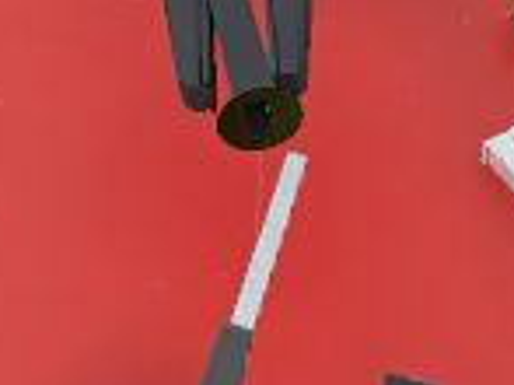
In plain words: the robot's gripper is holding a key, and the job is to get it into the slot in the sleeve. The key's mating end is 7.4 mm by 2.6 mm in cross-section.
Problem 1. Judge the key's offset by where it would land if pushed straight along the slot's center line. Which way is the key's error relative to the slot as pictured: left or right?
Right

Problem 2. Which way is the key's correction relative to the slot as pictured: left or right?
Left

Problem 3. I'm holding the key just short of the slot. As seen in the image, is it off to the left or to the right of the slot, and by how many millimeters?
To the right, 3.9 mm

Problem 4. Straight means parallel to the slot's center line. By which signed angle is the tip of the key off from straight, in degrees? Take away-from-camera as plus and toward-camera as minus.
+7°

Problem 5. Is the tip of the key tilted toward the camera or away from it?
away

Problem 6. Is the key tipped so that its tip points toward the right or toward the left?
Its tip points toward the right.

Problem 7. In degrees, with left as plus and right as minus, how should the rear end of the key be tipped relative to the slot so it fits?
-24°

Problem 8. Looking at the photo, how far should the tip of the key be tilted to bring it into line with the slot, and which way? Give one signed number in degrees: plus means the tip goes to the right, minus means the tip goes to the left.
-24°

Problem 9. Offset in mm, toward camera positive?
1.8 mm

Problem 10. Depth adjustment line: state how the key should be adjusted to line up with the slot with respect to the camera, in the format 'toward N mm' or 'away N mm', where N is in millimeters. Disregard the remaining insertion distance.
away 1.8 mm

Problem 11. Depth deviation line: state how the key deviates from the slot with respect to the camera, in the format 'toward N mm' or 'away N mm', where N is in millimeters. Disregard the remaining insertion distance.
toward 1.8 mm

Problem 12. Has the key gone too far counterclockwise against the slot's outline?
No

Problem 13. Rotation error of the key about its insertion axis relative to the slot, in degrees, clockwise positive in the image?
+17

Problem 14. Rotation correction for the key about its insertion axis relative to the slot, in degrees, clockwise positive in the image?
-17
